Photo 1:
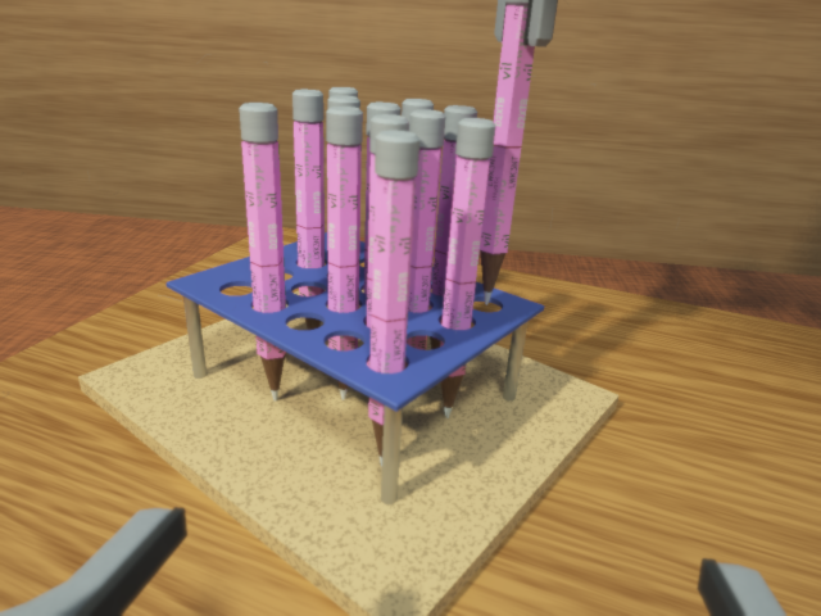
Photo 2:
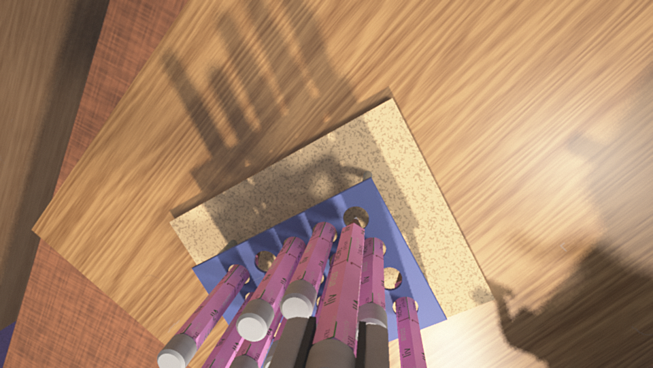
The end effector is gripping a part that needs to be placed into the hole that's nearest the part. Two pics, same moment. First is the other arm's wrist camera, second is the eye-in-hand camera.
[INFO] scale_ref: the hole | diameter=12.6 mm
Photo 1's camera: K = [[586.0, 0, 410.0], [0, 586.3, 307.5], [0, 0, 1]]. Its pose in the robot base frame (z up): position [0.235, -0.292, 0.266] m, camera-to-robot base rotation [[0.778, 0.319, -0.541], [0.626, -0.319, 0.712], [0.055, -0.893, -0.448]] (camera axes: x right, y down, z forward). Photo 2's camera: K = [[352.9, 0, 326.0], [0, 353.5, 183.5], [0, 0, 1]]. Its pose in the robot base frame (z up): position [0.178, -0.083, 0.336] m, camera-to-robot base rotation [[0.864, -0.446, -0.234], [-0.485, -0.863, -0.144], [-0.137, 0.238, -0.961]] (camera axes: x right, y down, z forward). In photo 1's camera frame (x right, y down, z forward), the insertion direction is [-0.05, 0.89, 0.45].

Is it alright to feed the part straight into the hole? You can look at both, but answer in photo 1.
Yes. It's lined up and straight, so guide it straight in.
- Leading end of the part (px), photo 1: (486, 303)
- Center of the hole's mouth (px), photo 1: (485, 304)
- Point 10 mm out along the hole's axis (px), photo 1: (488, 278)
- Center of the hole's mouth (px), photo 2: (355, 218)
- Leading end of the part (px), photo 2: (356, 218)
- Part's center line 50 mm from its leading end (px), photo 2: (347, 267)
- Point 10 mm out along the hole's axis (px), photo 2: (354, 226)
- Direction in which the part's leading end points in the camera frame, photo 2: [0.14, -0.24, 0.96]
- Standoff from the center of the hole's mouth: 0 mm
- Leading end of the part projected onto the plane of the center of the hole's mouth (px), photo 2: (356, 218)
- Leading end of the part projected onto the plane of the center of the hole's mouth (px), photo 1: (486, 304)
